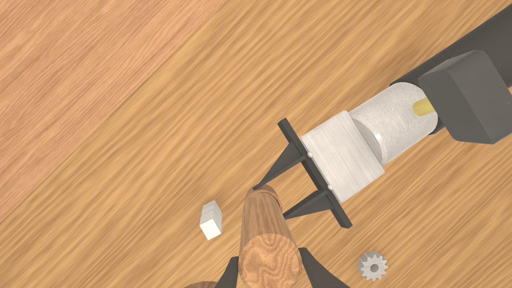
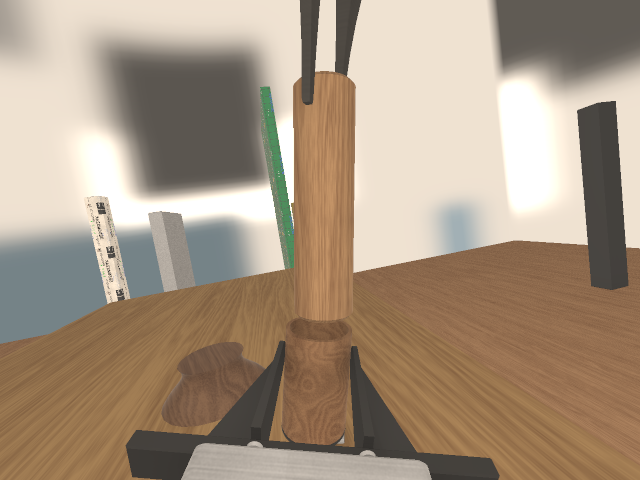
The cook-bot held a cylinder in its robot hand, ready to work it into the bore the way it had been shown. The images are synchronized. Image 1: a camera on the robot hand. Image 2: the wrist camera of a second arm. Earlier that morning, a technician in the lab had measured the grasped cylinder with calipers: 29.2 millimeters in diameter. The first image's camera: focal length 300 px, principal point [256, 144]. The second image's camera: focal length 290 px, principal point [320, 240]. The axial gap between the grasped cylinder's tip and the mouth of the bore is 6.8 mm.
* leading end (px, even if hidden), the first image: [260, 209]
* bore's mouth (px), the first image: [262, 209]
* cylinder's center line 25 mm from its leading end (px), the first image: [262, 217]
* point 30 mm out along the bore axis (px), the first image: [263, 217]
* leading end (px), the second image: [323, 313]
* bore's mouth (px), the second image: [319, 327]
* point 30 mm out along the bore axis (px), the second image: [322, 268]
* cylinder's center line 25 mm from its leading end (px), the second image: [323, 264]
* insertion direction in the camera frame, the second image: [-0.06, 0.99, 0.10]
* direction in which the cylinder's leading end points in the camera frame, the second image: [0.00, 1.00, 0.09]
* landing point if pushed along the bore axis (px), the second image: [322, 326]
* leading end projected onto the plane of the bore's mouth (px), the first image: [260, 208]

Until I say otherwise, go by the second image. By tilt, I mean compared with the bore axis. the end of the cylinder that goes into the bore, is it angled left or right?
right

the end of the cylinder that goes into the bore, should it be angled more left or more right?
left

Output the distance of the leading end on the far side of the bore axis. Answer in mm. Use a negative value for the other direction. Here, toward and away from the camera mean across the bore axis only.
+0.9

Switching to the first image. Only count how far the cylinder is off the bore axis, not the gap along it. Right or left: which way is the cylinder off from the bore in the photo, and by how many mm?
Left, 1.7 mm

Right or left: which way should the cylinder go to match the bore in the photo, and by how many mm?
Right, 1.7 mm
